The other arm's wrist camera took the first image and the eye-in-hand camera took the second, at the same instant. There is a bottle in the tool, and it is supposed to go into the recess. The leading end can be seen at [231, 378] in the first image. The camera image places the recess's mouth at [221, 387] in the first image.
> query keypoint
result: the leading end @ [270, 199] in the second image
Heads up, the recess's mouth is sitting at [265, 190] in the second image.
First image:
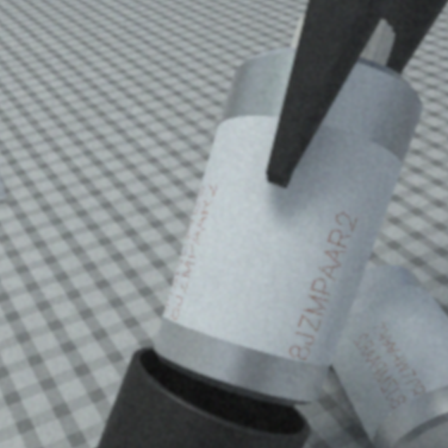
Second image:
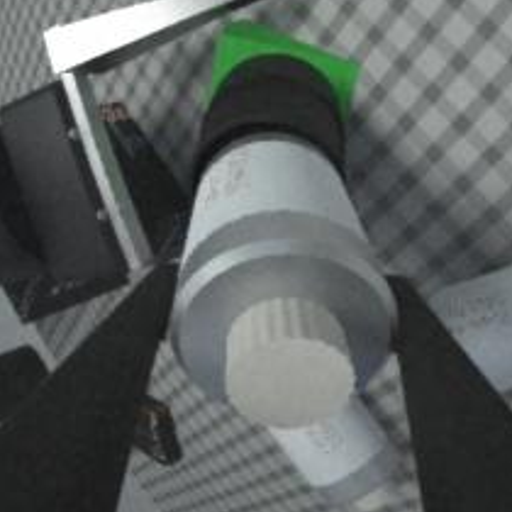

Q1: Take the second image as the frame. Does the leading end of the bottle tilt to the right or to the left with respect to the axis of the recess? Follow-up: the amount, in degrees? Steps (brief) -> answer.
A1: Leading end at [270, 199]
50 mm back along its center line: [279, 287]
If it were straight, that would be at [259, 309]
The difference has a component of 17.6 px to the right
At about 4.65 px/mm, that's 17.6 / 4.65 = 3.8 mm
Its tail end leans asin(3.8 / 50) = 4° that way, so its leading end points to the left
So: left, 4°
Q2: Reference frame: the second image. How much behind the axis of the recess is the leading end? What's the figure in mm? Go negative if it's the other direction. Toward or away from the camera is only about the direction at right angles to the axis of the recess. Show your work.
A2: The second image: leading end at [270, 199], recess at [265, 190]
The first image: leading end at [231, 378], recess at [221, 387]
Let g be the gap along the axis, d the offset away from the second image's camera, and s the offset to the right in the second image
s ≈ 1.6 mm
In the second image it looks 2.4 mm out along the axis: 0.48 g + 0.88 d - 0.01 s = 2.4
In the first image it looks 3.3 mm out along the axis: 0.96 g - 0.06 d + 0.27 s = 3.3
Solving: g = 3.1 mm, d = 1.1 mm
So: 1.1
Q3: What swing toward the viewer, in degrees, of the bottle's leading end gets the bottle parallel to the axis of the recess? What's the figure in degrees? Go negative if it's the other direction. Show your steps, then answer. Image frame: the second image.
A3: Leading end at [270, 199]
50 mm back along its center line: [279, 287]
If it were straight, that would be at [259, 309]
The difference has a component of 22.2 px toward the viewer
At about 3.46 px/mm, that's 22.2 / 3.46 = 6.4 mm
Its tail end leans asin(6.4 / 50) = 7° that way, so its leading end points away from the viewer
So: 7
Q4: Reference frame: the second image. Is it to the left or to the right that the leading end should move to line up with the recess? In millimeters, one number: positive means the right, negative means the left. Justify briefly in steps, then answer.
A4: Leading end at [270, 199], recess at [265, 190]
Gap along the axis ≈ 3.0 mm
Pushed straight in, it lands at [271, 194]
Its miss has a component of 5.5 px to the right
Scale that way ≈ 3.33 px/mm
Offset = 5.5 / 3.33 = 1.7 mm
So: -1.7
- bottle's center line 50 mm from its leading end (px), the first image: [296, 179]
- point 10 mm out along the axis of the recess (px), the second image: [263, 207]
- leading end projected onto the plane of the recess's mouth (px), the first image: [226, 388]
